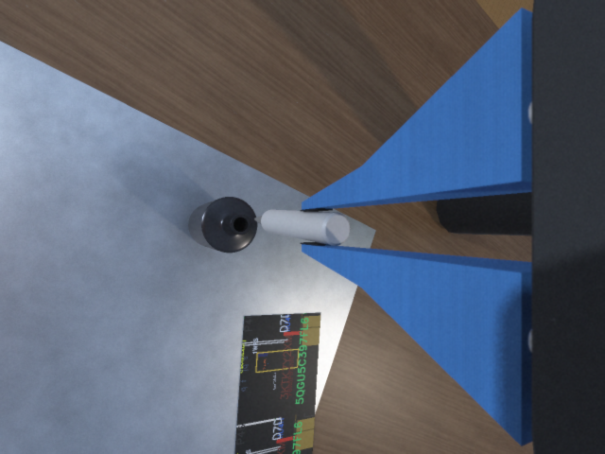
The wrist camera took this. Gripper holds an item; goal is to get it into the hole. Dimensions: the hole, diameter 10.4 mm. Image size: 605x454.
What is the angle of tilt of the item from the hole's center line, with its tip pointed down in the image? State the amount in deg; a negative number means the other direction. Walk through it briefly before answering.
Tip at x=255, y=219
50 mm back along its center line: x=289, y=223
If it were straight, that would be at x=285, y=217
The difference has a component of 6.4 px down in the image
At about 1.95 px/mm, that's 6.4 / 1.95 = 3.3 mm
Its tail end leans asin(3.3 / 50) = 4° that way, so its tip points up in the image
Answer: -4

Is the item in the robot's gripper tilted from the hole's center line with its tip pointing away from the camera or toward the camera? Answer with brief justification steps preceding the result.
Tip at x=255, y=219
50 mm back along its center line: x=289, y=223
If it were straight, that would be at x=285, y=217
The difference has a component of 3.7 px away from the camera
At about 1.79 px/mm, that's 3.7 / 1.79 = 2.1 mm
Its tail end leans asin(2.1 / 50) = 2° that way, so its tip points toward the camera
Answer: toward

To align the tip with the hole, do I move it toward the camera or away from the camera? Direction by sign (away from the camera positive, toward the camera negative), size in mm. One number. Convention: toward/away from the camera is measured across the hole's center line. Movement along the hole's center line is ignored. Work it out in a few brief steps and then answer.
Tip at x=255, y=219, hole at x=240, y=224
Gap along the axis ≈ 21.8 mm
Pushed straight in, it lands at x=246, y=219
Its miss has a component of 6.1 px away from the camera
Scale that way ≈ 1.39 px/mm
Offset = 6.1 / 1.39 = 4.4 mm
Answer: -4.4
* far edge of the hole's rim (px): x=247, y=224
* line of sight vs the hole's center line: 15°
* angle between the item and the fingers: 4°
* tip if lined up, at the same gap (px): x=249, y=224
